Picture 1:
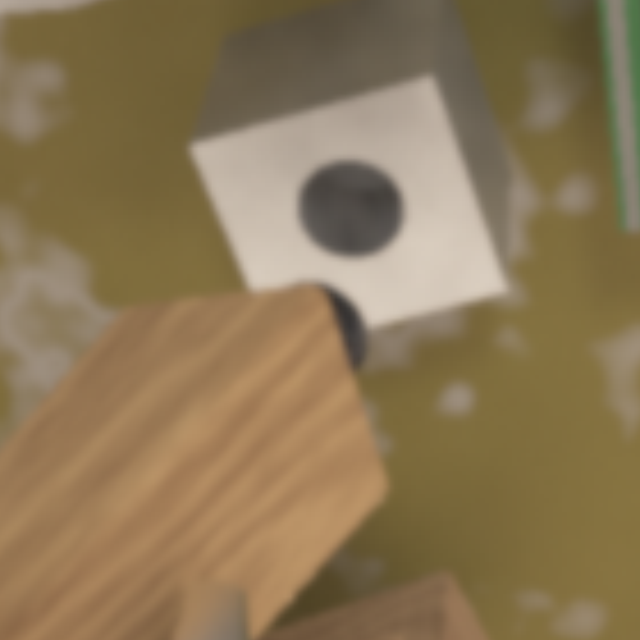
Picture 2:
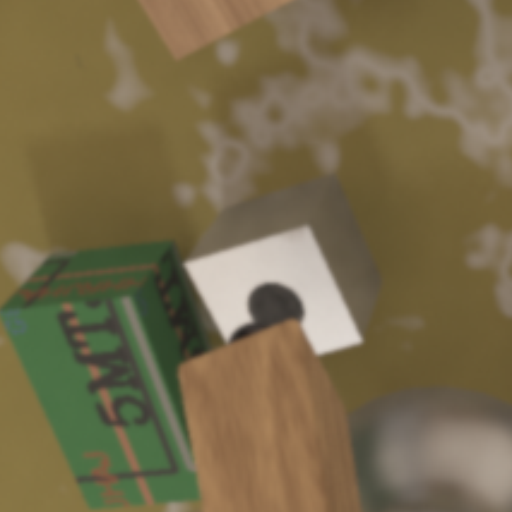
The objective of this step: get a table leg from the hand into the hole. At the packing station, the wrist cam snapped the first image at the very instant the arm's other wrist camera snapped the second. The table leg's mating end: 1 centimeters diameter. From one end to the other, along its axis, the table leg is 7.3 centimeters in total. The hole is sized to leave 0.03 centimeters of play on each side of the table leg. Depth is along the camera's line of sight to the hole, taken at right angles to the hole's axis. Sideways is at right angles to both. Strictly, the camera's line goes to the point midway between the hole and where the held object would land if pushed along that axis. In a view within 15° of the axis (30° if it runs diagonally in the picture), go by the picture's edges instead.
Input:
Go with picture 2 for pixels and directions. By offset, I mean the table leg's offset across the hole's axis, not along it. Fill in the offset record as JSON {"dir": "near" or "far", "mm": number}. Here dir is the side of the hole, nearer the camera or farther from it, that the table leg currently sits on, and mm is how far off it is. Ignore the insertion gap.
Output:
{"dir": "near", "mm": 2.7}

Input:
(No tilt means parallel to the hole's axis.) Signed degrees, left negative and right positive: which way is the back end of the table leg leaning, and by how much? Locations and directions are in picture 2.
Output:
+17°

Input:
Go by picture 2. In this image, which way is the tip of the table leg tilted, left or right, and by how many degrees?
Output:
Left, 17 degrees

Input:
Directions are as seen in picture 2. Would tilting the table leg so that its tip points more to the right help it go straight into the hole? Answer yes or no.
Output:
yes
